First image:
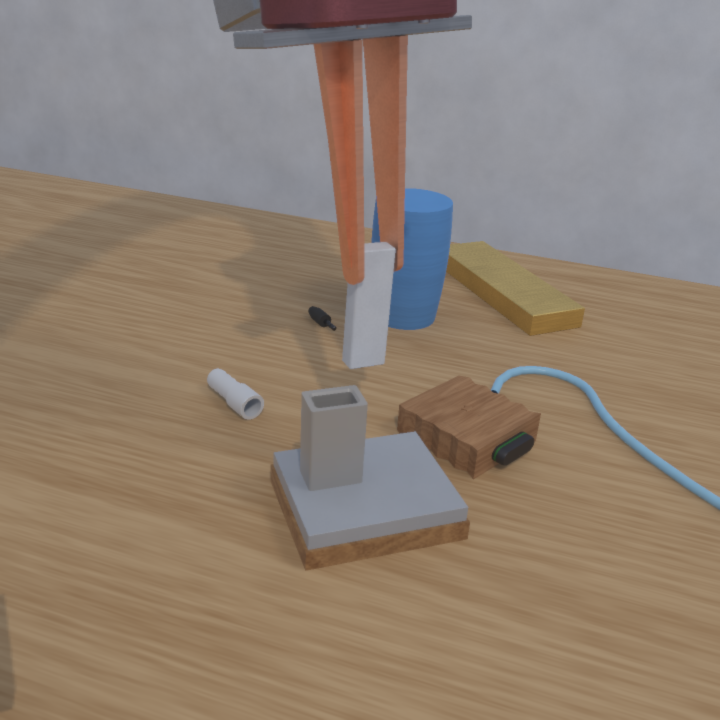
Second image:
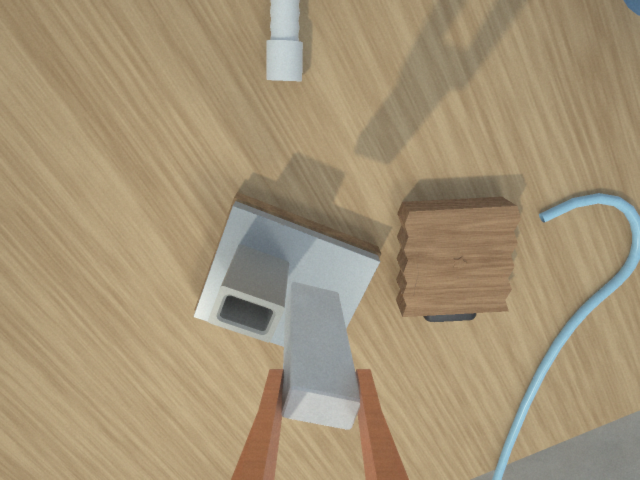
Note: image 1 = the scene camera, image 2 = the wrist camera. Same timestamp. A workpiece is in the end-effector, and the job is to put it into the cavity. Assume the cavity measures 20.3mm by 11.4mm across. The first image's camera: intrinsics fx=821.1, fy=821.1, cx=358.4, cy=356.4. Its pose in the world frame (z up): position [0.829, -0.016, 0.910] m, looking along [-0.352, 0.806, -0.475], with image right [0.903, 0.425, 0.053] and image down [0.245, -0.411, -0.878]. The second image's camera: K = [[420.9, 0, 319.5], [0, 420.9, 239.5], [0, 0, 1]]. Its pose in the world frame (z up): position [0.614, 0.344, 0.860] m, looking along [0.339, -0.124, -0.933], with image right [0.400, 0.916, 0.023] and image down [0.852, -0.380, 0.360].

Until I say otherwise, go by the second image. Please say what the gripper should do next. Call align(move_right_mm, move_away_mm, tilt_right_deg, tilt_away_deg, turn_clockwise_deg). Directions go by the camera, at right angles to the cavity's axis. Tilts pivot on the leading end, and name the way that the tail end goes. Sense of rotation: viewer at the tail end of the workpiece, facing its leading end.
align(-25.3, 14.8, -2, 1, 6)
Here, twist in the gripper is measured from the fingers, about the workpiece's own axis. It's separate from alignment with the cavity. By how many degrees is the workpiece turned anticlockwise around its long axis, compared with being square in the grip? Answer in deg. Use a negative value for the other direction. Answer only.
-17
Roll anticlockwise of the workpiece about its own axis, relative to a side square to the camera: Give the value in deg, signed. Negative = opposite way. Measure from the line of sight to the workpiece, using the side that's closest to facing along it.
-21
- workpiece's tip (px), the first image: (363, 362)
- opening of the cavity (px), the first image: (334, 398)
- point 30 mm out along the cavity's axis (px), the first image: (336, 341)
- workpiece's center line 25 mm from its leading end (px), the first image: (367, 316)
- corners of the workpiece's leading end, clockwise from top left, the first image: (342, 360), (375, 356), (383, 364), (350, 369)
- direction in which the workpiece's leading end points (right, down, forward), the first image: [-0.07, 0.89, 0.45]
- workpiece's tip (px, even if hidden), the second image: (312, 297)
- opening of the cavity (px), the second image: (246, 315)
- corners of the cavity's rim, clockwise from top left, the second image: (226, 295), (274, 311), (264, 333), (218, 318)
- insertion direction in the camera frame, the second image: [-0.02, -0.36, 0.93]
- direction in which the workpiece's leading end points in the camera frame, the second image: [-0.06, -0.35, 0.94]
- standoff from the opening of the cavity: 6 mm
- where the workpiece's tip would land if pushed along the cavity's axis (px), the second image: (312, 291)
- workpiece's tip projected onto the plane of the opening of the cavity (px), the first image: (362, 372)
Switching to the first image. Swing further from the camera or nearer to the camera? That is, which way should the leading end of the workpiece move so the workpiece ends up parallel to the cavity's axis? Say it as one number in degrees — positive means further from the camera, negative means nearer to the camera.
2
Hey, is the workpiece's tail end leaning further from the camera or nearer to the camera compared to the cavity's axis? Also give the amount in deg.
2° further
